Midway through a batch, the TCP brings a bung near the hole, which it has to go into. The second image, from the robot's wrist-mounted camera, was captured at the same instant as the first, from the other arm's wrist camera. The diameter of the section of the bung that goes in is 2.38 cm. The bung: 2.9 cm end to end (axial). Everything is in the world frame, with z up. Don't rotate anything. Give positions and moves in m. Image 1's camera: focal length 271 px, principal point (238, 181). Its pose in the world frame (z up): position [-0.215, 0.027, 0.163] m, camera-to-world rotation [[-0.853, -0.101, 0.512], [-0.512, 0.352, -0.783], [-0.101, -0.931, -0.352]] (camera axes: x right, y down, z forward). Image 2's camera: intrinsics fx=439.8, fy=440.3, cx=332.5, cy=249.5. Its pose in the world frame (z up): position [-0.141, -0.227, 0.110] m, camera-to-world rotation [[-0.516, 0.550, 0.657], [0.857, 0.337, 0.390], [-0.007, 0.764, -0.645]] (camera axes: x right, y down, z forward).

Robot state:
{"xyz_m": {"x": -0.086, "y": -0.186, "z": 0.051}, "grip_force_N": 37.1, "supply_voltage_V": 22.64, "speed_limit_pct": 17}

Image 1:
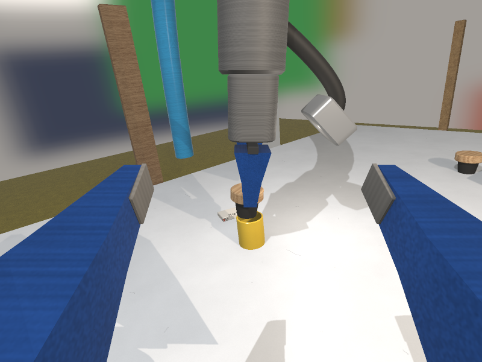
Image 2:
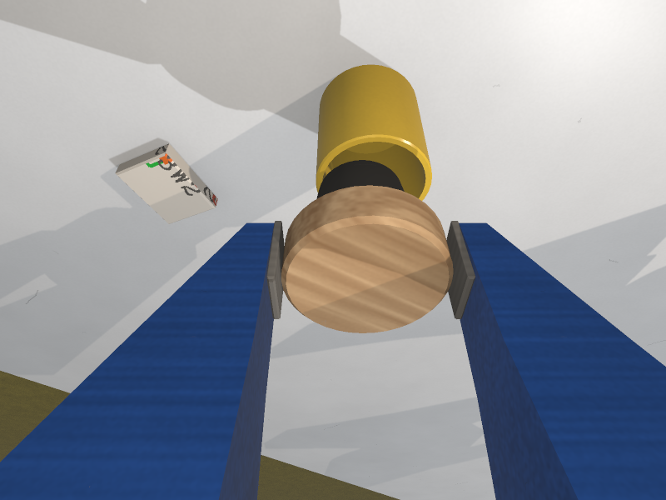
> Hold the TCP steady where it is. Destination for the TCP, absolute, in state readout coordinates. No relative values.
{"x": -0.086, "y": -0.186, "z": 0.051}
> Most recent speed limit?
17%
